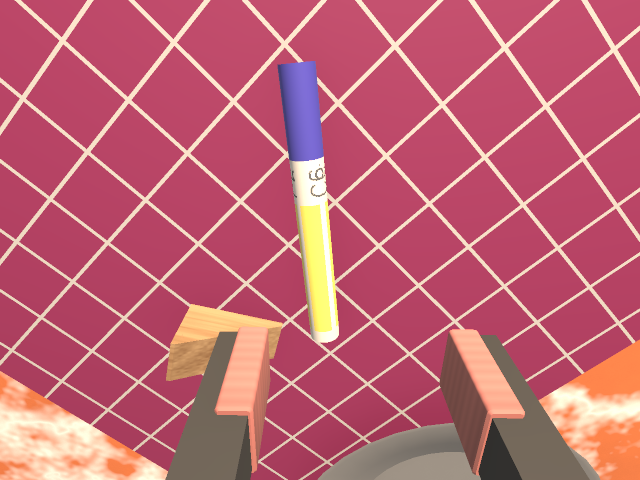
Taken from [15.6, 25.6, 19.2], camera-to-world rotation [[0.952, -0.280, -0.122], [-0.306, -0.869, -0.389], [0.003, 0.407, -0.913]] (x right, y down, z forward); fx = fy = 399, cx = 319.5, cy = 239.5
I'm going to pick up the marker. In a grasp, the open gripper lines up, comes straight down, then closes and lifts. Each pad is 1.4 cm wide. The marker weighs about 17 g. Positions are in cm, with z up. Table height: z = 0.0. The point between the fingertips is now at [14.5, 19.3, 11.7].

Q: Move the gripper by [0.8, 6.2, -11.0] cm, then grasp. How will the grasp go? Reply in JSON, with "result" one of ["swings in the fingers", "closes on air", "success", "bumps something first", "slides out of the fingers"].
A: {"result": "success"}

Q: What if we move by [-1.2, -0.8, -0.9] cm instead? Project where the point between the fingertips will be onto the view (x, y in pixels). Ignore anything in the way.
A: [318, 365]

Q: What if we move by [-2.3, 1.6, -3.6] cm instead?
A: [261, 255]
